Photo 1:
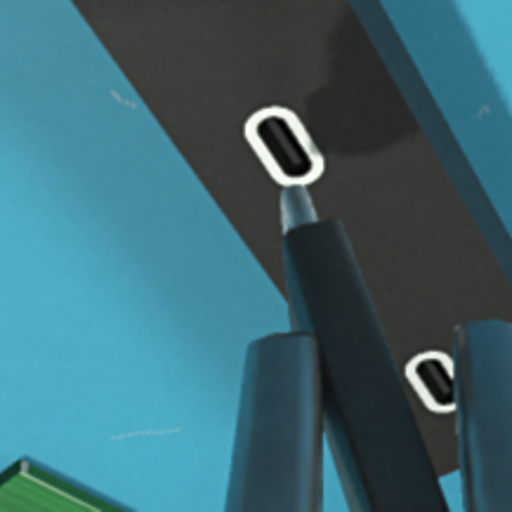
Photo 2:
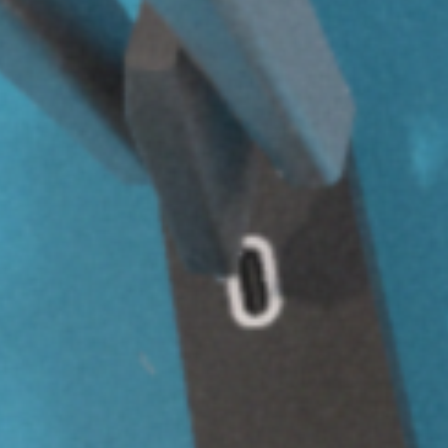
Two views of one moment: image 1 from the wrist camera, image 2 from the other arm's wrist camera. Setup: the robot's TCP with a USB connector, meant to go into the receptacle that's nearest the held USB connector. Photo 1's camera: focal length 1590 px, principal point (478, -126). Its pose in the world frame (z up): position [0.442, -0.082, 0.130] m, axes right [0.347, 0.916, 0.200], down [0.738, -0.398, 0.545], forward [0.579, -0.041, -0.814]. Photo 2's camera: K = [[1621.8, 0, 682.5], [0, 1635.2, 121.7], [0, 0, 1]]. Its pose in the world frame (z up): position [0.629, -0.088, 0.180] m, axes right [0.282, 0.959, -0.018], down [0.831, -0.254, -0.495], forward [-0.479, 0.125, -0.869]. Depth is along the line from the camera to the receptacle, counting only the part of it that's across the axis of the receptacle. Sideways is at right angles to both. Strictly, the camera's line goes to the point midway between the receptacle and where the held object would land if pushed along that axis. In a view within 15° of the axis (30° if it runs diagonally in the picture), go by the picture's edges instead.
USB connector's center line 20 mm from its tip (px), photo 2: (205, 161)
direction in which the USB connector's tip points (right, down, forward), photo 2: [-0.12, 0.46, 0.88]
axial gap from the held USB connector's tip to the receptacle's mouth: 9.0 mm
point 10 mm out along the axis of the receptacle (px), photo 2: (229, 242)
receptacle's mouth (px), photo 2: (252, 281)
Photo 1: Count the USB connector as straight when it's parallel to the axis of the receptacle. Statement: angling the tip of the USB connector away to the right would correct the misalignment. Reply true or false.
true
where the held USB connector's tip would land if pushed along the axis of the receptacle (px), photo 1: (284, 147)
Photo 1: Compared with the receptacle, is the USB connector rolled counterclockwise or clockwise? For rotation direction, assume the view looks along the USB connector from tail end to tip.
clockwise
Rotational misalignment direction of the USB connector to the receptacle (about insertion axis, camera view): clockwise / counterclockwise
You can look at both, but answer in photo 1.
clockwise
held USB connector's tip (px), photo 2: (231, 246)
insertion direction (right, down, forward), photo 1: [-0.20, -0.54, 0.81]
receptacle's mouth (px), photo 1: (284, 147)
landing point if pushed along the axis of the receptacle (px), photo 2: (252, 281)
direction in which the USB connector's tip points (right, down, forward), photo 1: [-0.33, -0.54, 0.77]
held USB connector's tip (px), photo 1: (294, 214)
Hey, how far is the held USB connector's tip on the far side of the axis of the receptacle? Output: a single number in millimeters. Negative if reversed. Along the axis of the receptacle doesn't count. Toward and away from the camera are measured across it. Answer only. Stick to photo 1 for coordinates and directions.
0.0
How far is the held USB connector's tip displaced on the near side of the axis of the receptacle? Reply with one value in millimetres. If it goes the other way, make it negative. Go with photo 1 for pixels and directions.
0.0
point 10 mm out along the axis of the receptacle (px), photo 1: (295, 221)
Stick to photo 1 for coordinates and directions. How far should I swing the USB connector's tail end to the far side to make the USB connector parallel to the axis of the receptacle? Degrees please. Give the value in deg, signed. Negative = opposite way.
-1
